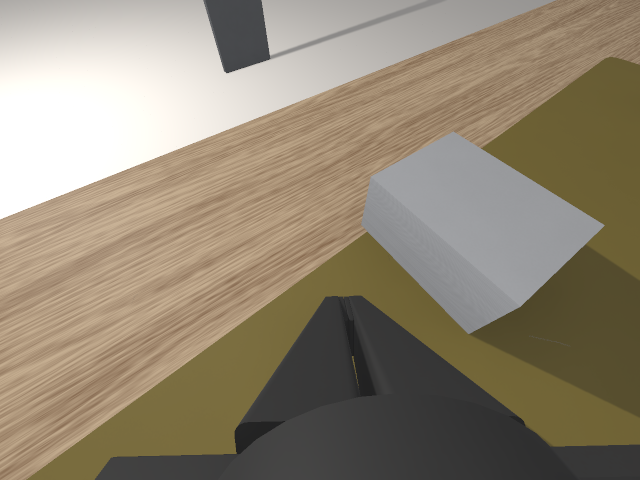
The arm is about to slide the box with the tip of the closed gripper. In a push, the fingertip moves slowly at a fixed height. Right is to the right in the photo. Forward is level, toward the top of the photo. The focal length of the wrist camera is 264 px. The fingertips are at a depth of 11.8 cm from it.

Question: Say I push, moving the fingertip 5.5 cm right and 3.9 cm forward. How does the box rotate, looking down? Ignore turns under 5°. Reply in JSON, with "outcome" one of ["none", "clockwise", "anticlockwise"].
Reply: {"outcome": "none"}

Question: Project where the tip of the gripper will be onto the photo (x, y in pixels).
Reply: (443, 238)

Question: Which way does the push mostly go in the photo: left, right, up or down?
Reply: right

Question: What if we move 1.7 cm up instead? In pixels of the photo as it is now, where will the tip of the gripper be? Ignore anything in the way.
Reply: (346, 298)

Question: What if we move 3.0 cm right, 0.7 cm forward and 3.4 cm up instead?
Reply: (435, 261)
